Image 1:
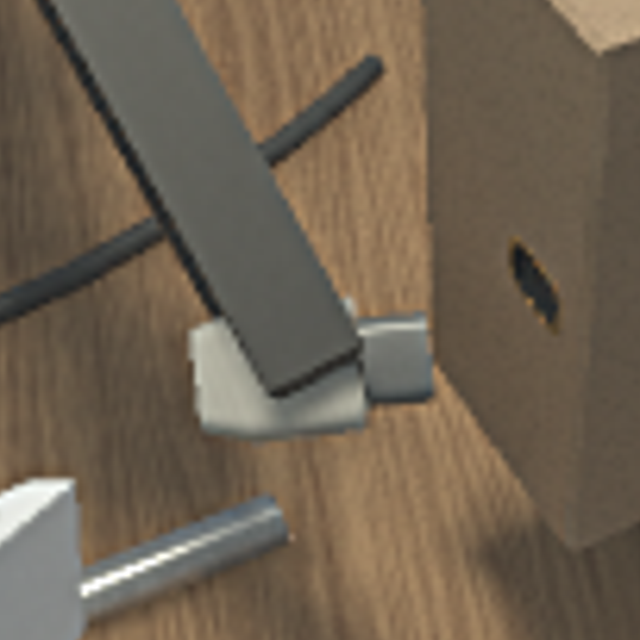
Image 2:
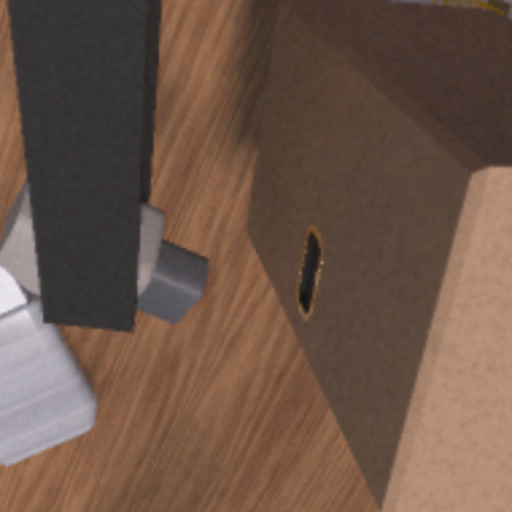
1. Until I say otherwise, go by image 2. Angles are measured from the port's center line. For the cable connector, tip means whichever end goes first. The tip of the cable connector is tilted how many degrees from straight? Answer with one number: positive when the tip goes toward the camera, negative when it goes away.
-8°
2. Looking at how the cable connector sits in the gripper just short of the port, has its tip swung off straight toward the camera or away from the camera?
Its tip has swung 8° away from the camera.
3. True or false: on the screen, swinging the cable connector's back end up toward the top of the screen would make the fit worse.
True
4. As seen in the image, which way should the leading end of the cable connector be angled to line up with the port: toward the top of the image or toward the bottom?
top
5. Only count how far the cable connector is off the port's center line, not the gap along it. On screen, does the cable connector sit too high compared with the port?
No
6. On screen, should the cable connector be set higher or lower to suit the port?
higher
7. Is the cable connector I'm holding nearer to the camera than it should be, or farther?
It's farther than it should be.
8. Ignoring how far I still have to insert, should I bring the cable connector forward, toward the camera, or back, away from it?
I should bring it forward.
